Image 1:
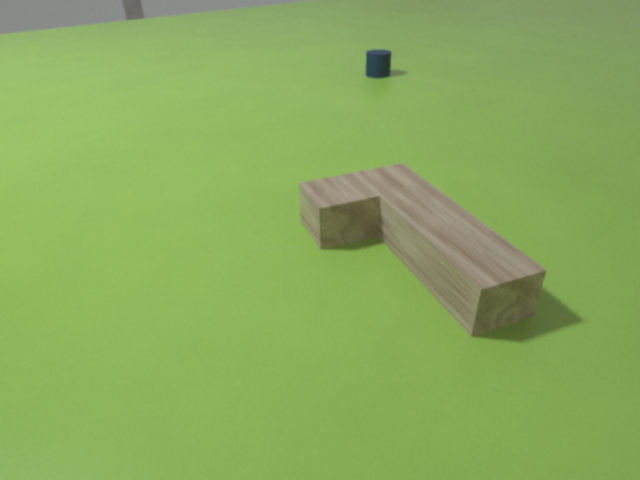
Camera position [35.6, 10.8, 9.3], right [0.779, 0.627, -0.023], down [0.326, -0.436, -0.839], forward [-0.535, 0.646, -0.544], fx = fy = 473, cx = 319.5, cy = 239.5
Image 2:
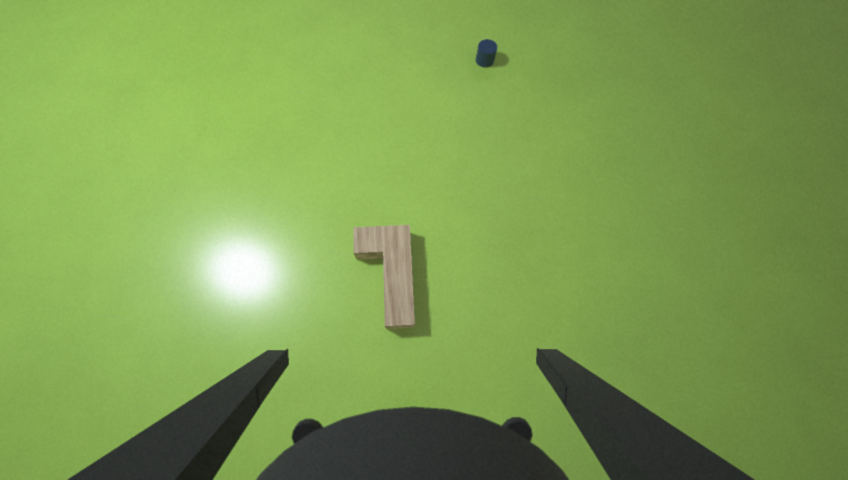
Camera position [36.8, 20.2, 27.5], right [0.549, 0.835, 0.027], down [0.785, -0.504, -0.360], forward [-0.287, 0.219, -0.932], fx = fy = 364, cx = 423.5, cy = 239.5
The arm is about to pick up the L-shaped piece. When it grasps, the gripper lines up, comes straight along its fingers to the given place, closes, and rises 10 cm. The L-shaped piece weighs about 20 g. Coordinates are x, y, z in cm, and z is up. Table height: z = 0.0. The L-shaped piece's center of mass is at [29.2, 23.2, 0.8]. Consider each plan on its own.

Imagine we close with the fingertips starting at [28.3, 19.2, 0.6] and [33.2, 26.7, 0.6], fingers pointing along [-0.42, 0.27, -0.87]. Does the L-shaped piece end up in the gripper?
Yes

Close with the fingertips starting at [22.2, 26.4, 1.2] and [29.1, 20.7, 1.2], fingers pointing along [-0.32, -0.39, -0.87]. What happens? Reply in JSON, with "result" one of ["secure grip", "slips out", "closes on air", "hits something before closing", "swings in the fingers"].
{"result": "secure grip"}

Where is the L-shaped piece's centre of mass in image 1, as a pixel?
[408, 228]

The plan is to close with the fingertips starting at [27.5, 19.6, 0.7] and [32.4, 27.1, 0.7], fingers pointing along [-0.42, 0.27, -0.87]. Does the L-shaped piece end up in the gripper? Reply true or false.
true

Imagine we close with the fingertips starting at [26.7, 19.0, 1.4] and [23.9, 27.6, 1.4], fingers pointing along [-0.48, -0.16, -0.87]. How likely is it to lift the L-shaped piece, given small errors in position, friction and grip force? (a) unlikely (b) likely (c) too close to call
a
